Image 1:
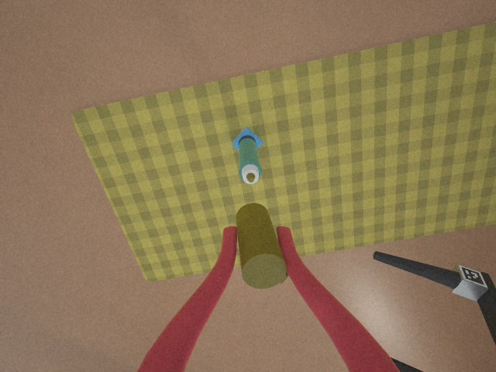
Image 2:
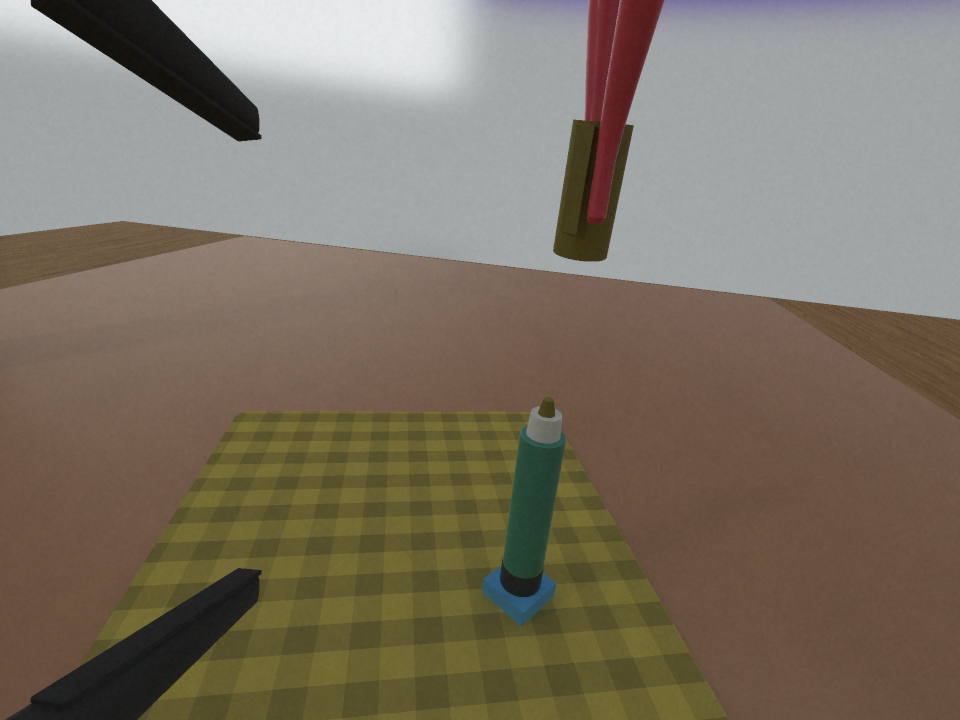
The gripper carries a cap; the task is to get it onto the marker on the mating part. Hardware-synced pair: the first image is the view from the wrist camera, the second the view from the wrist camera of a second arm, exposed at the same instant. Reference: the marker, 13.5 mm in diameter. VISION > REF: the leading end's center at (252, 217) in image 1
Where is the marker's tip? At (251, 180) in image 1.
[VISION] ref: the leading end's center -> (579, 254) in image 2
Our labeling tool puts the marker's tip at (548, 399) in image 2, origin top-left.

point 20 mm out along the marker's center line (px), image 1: (252, 192)
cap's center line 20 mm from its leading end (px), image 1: (257, 240)
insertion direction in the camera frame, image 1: [-0.02, -0.40, 0.91]
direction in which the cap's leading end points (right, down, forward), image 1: [-0.09, -0.40, 0.91]
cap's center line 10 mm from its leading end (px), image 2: (584, 224)
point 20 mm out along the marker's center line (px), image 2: (556, 350)
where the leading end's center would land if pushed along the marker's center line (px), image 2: (555, 398)
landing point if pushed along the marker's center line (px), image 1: (248, 176)
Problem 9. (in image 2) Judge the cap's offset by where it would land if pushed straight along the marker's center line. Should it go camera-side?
Yes.
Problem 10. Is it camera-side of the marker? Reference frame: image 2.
No.
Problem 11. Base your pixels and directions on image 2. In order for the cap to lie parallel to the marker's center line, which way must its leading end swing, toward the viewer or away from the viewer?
toward
